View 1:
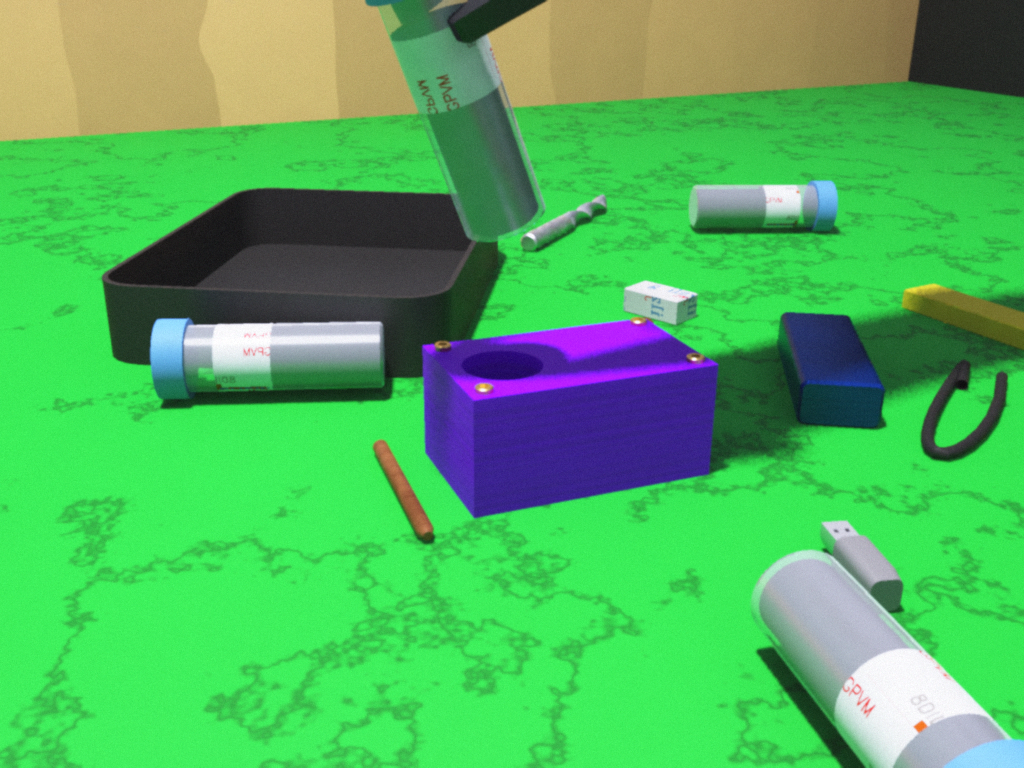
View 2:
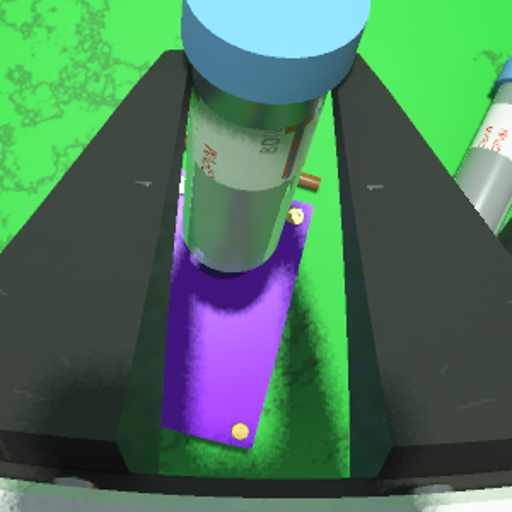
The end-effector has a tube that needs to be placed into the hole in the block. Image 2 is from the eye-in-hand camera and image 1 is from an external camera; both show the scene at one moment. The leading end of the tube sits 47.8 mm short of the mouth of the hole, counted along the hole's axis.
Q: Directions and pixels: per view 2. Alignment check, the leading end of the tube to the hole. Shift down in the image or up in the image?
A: up
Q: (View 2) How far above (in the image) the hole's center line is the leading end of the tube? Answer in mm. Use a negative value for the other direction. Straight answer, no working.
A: -1
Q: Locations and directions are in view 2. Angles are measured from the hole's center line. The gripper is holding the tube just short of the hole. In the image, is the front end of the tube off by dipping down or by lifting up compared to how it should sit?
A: down
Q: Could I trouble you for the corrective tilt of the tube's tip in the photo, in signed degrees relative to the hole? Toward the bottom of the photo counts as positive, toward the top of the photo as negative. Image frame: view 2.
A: -22°
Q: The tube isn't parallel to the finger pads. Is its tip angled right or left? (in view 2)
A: left
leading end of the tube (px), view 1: [506, 222]
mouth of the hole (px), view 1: [502, 365]
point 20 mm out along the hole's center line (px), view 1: [502, 307]
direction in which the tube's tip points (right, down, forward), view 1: [0.32, 0.79, 0.52]
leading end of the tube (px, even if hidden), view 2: [230, 229]
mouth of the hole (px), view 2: [224, 239]
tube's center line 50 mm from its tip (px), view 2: [252, 119]
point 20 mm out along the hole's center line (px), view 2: [227, 234]
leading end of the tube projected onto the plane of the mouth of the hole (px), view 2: [224, 242]
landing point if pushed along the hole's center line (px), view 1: [505, 364]
